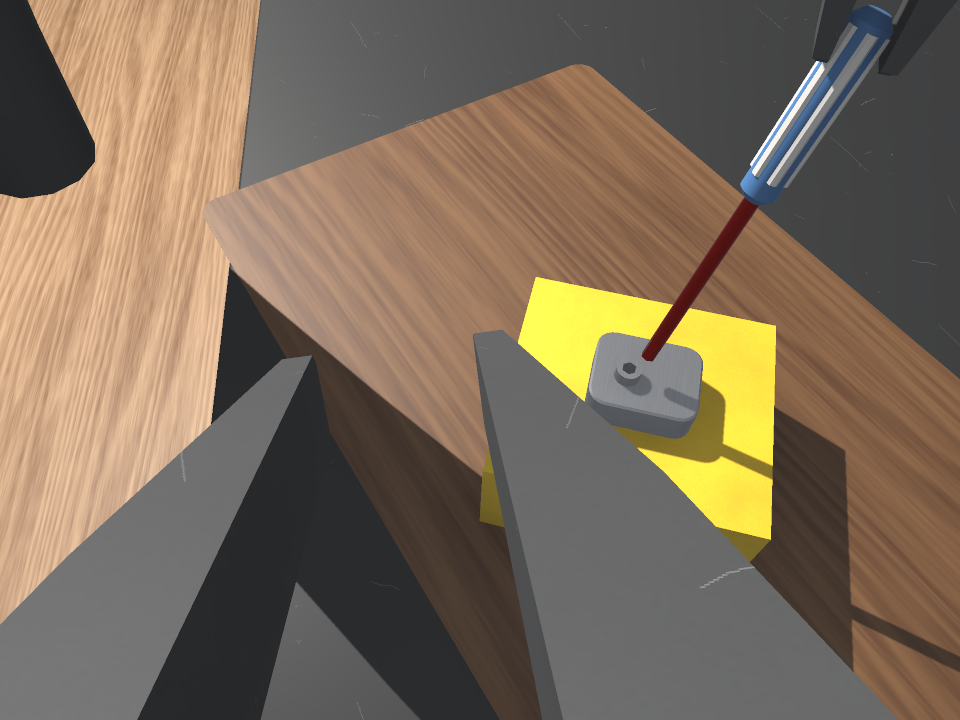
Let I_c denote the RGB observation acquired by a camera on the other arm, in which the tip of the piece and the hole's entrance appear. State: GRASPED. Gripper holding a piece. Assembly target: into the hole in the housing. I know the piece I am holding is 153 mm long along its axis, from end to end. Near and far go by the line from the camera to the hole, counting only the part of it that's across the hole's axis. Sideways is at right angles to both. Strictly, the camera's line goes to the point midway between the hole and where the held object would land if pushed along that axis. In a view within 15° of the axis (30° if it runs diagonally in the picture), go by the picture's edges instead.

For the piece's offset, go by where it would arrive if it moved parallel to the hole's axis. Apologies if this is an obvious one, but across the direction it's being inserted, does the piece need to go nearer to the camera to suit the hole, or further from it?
nearer
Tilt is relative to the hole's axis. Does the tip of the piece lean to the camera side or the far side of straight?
It leans to the camera side, by 14.8°.
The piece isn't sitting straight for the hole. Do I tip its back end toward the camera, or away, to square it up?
Toward
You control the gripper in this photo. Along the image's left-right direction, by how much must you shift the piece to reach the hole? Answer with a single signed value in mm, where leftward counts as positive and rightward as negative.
+5.6 mm
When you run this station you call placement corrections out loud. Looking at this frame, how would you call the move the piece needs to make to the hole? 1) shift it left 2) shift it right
1
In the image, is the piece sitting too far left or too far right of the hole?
Right
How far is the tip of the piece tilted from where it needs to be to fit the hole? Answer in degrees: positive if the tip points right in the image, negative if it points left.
-11.0°
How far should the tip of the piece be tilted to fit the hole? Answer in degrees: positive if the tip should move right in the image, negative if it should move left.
+11.0°
